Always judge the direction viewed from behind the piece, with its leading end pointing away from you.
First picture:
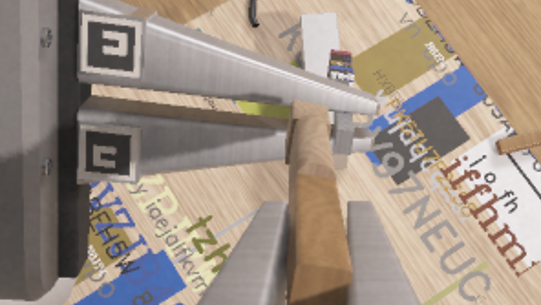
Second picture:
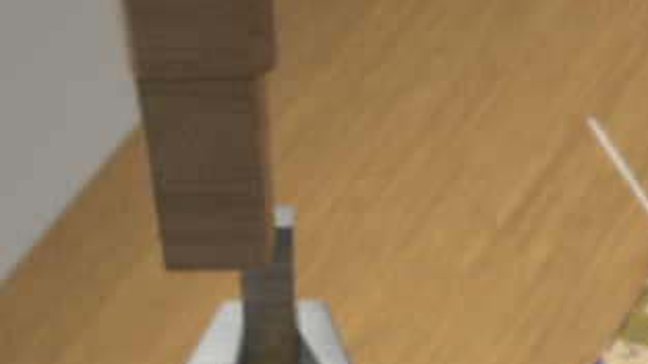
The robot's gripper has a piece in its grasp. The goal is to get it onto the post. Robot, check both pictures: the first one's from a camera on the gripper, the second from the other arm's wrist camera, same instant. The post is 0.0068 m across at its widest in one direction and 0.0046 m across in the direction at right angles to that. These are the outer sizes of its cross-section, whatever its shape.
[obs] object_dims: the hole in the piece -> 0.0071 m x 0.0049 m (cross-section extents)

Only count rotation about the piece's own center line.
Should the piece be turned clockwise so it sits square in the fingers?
No
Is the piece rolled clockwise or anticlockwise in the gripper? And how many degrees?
Clockwise, 11.5°
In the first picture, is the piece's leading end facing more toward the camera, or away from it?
Away
